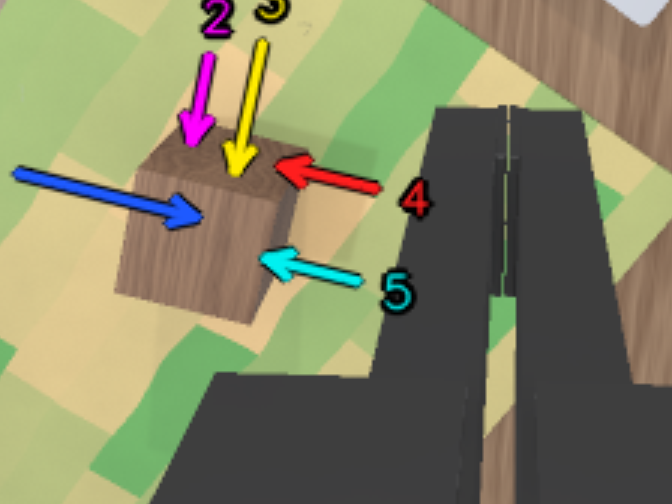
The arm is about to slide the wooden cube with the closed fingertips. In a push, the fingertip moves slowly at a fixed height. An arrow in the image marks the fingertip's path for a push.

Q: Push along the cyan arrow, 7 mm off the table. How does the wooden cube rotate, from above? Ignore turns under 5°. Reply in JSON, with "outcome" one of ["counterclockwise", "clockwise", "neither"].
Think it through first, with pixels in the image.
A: The push goes from (357, 281) to (266, 258).
In the image, it goes mostly left.
The center of mass is at (216, 216). Projected to the push's height, it's at (228, 199).
The push's line passes below the center of mass.
Pushing left, below the center of mass, turns it clockwise.
Answer: {"outcome": "clockwise"}
